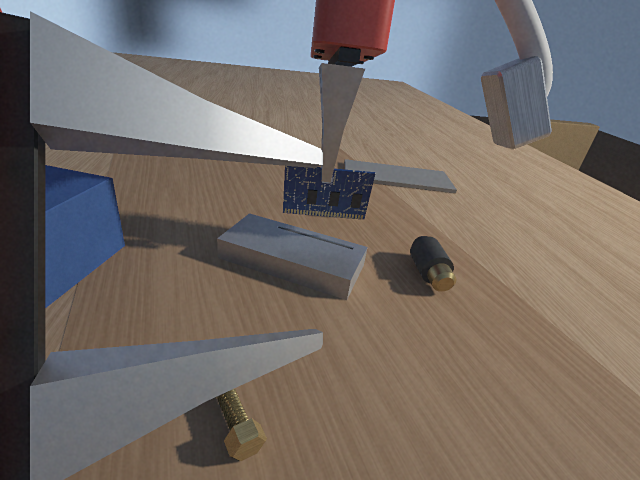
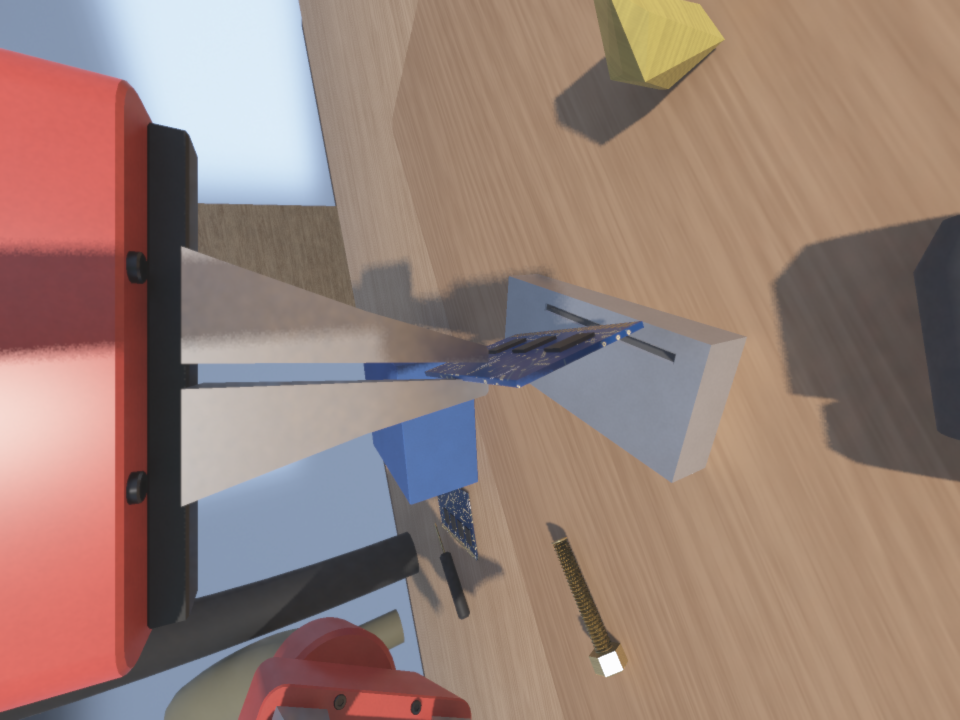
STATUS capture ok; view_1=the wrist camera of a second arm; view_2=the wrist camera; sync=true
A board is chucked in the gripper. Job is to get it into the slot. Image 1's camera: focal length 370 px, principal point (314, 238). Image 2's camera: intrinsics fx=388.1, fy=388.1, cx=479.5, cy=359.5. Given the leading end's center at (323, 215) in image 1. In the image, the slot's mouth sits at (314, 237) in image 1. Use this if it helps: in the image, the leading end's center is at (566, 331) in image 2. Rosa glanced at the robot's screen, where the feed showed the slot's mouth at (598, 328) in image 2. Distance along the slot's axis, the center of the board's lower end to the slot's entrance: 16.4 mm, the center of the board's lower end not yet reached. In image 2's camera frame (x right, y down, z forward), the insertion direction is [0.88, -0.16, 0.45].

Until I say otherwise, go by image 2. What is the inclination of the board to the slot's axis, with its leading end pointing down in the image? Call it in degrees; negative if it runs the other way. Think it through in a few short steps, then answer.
Leading end at (566, 331)
30 mm back along its center line: (479, 369)
If it were straight, that would be at (475, 346)
The difference has a component of 23.8 px down in the image
At about 3.92 px/mm, that's 23.8 / 3.92 = 6.1 mm
Its tail end leans asin(6.1 / 30) = 12° that way, so its leading end points up in the image
So: -12
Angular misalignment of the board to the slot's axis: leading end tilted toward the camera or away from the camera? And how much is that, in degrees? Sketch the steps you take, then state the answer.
If it were straight, the board would be seen about 50° from end-on
It's seen about 52° from end-on
Its tail end leans 52 - 50 = 2° away from the camera, so its leading end points toward the camera
So: 2 degrees toward
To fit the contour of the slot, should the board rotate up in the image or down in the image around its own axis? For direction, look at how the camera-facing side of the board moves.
down
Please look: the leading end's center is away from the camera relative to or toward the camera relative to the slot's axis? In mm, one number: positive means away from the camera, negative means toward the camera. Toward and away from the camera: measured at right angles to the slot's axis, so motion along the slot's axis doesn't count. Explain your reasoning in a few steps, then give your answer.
Image 2: leading end at (566, 331), slot at (598, 328)
Image 1: leading end at (323, 215), slot at (314, 237)
Let g be the gap along the axis, d the offset away from image 2's camera, and s the offset downward in image 2
s ≈ -0.6 mm
In image 2 it looks 8.7 mm out along the axis: 0.72 g + 0.7 d = 8.7
In image 1 it looks 4.3 mm across the axis (right is positive): -0.99 d + 0.11 s = 4.3
Solving: g = 16.4 mm, d = -4.4 mm
So: -4.4
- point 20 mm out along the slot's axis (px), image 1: (317, 210)
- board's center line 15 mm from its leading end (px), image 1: (326, 197)
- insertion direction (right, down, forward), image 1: [-0.11, 0.85, 0.51]
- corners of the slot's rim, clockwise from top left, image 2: (546, 304), (674, 354), (672, 362), (545, 310)
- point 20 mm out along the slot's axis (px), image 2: (548, 336)
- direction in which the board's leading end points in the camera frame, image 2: [0.84, -0.35, 0.42]
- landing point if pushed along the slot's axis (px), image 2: (608, 324)
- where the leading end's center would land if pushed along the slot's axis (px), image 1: (320, 237)
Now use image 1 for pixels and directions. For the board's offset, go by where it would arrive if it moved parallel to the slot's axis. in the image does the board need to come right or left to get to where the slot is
left
